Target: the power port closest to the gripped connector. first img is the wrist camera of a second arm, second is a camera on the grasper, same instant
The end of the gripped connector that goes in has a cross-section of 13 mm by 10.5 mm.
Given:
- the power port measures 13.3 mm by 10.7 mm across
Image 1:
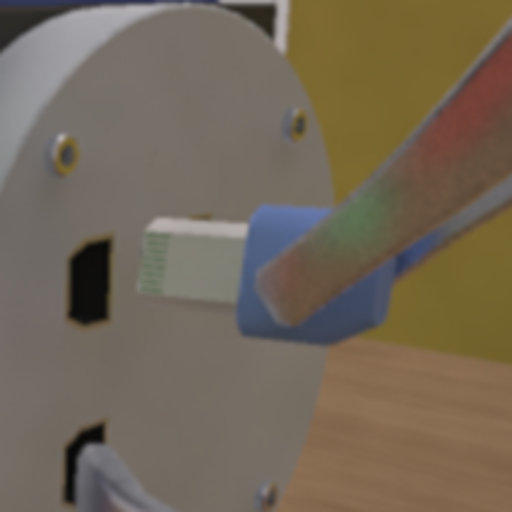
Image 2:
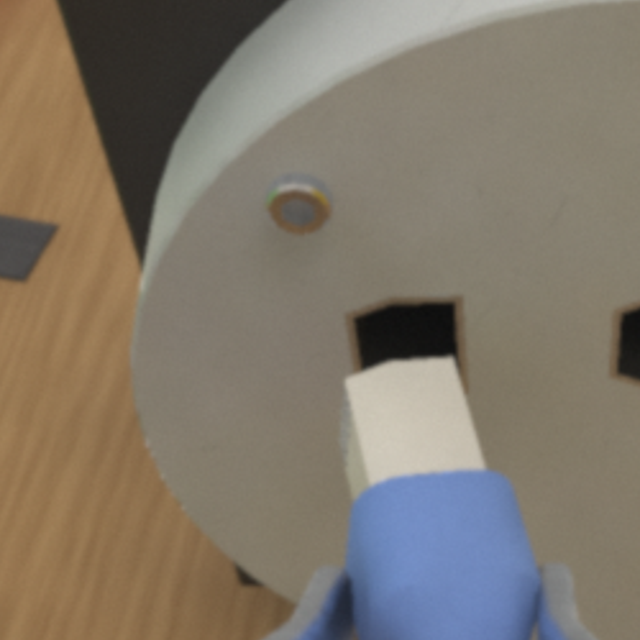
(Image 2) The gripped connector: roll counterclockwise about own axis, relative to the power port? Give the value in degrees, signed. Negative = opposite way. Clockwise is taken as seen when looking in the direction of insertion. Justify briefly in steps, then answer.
Across its tip, its midline runs from [341, 408] to [444, 400]
Matched to the power port, that would run from [341, 414] to [444, 394]
So it's rolled about 10° clockwise
So: -10

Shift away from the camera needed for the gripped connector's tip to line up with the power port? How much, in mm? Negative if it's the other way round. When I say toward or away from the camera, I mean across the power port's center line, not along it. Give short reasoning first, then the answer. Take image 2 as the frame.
Image 2: tip at [393, 404], power port at [407, 347]
Image 1: tip at [152, 262], power port at [89, 283]
Let g be the gap along the axis, d the offset away from image 2's camera, and s the offset to the right in image 2
s ≈ -1.2 mm
In image 2 it looks 5.7 mm out along the axis: 0.73 g + 0.68 d = 5.7
In image 1 it looks -4.4 mm across the axis (down is positive): 0.99 d - 0.11 s = -4.4
Solving: g = 12.1 mm, d = -4.6 mm
So: 4.6

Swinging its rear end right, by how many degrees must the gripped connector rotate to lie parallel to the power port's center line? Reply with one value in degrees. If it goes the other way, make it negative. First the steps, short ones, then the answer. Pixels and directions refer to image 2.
Tip at [393, 404]
20 mm back along its center line: [435, 567]
If it were straight, that would be at [385, 570]
The difference has a component of 49.8 px right
At about 10.87 px/mm, that's 49.8 / 10.87 = 4.6 mm
Its rear end leans asin(4.6 / 20) = 13° that way, so its tip points left
So: -13
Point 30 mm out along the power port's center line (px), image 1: [260, 307]
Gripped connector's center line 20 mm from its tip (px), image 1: [286, 274]
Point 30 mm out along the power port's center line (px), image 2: [397, 580]
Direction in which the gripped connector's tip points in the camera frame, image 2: [-0.24, -0.82, 0.51]
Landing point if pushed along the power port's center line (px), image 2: [397, 316]
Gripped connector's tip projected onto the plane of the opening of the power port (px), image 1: [87, 254]

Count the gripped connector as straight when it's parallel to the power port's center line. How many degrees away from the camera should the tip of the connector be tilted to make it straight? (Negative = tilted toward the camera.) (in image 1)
13°

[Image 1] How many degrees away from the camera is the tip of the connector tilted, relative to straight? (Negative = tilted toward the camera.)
-13°
